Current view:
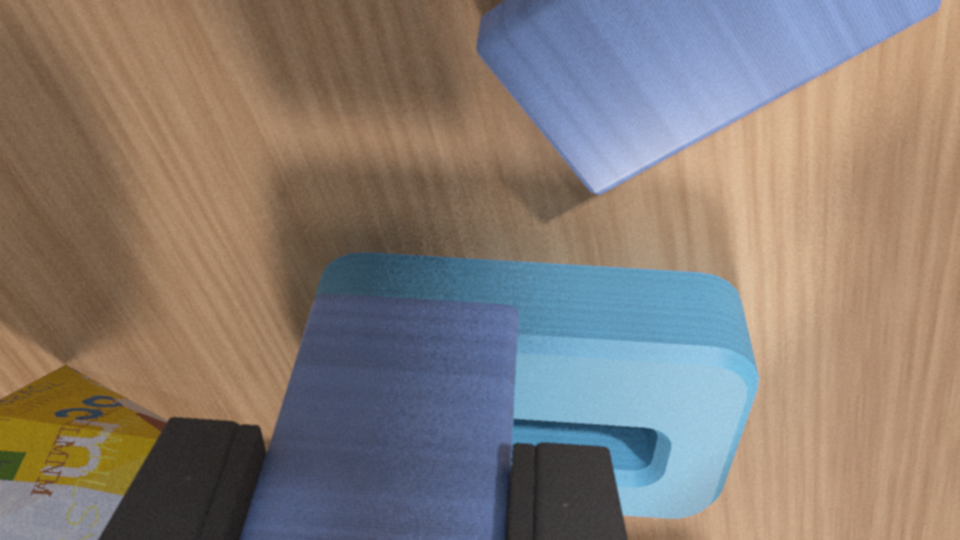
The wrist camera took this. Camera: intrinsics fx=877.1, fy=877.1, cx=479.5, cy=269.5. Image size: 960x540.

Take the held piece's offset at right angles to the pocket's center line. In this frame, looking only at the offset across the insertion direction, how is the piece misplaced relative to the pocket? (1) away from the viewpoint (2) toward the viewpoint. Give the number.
2

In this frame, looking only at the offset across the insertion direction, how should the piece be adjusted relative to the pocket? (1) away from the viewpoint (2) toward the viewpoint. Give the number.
1

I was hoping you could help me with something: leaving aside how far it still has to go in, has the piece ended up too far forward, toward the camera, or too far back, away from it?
forward

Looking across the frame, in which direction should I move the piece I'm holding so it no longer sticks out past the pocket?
To the right.
